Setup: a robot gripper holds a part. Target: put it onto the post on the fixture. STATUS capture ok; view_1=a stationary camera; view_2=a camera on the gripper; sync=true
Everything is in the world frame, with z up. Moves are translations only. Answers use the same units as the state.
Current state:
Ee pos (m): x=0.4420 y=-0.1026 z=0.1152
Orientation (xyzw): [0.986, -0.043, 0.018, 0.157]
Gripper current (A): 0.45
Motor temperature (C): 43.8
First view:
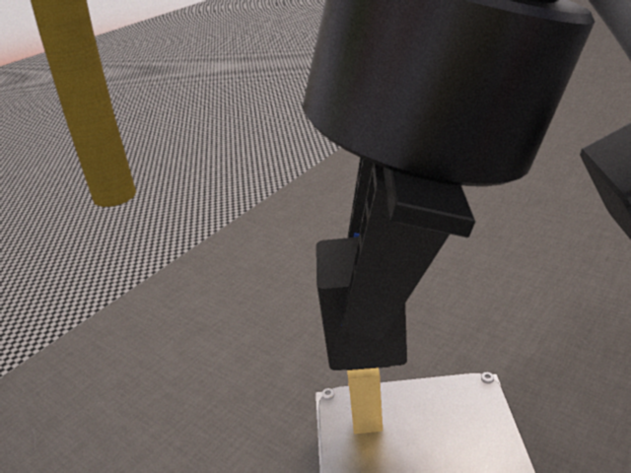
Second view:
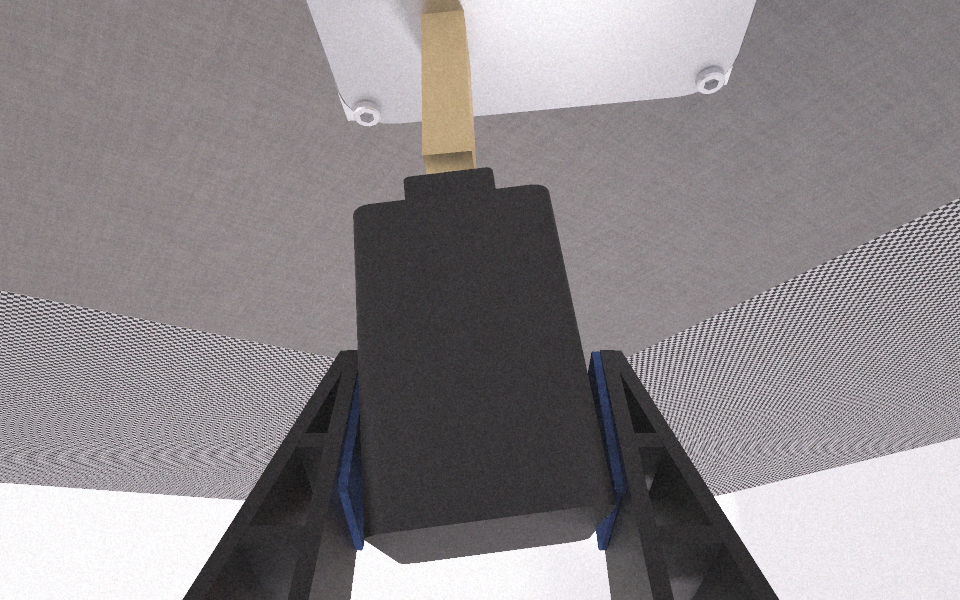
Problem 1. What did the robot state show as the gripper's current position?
x=0.4420 y=-0.1026 z=0.1152
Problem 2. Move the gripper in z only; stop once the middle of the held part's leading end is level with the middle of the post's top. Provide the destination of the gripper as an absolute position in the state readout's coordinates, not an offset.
x=0.4420 y=-0.1026 z=0.1069
